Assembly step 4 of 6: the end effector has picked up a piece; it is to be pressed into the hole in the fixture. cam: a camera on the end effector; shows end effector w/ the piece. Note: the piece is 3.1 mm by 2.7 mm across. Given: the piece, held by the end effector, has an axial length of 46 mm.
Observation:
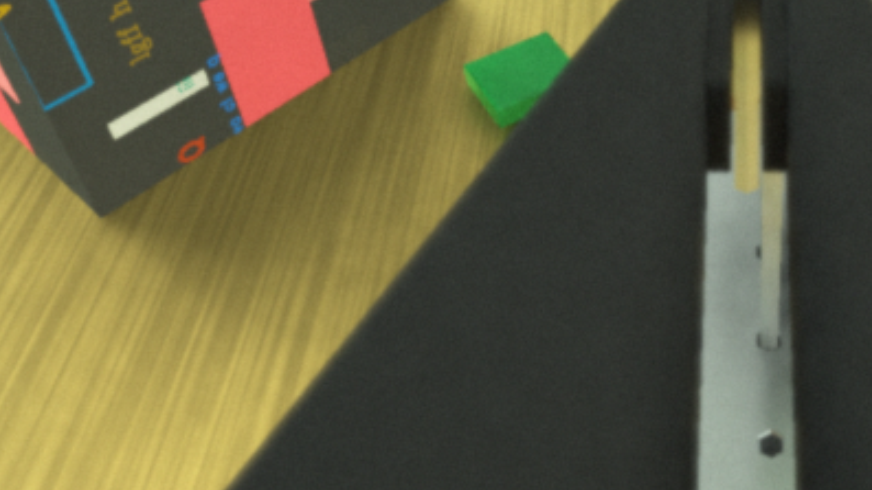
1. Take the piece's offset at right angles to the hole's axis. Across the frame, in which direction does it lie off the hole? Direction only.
left
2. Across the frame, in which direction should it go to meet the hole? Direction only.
right
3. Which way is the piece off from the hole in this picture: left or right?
left
